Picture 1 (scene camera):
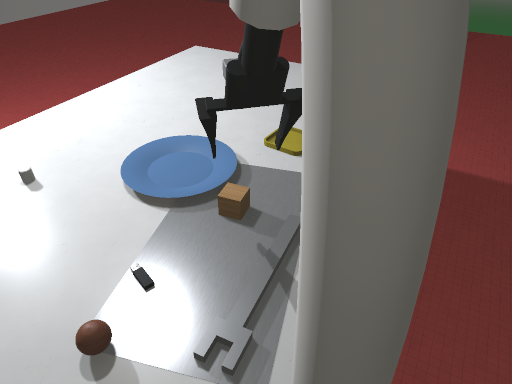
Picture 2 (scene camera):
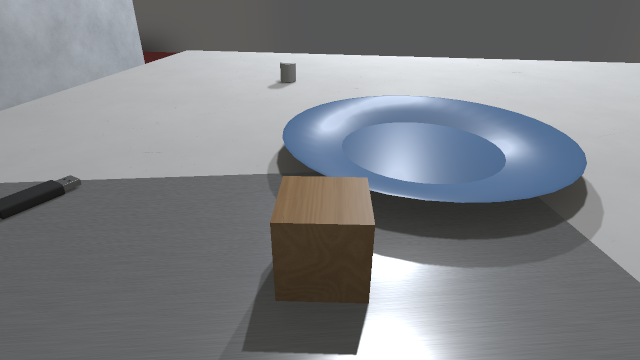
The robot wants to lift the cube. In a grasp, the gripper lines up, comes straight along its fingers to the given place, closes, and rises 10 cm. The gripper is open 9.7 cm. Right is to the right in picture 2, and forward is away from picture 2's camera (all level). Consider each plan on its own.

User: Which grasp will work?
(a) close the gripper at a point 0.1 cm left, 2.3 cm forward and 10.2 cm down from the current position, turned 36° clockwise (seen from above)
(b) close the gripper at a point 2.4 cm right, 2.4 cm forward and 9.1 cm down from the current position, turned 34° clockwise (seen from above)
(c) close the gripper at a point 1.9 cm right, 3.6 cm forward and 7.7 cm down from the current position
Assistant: (a)

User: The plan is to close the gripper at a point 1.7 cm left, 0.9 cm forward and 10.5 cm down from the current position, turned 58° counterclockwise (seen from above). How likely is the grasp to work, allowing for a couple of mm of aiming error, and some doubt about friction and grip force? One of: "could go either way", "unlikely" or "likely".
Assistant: likely

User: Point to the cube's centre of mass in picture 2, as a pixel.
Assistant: (323, 236)
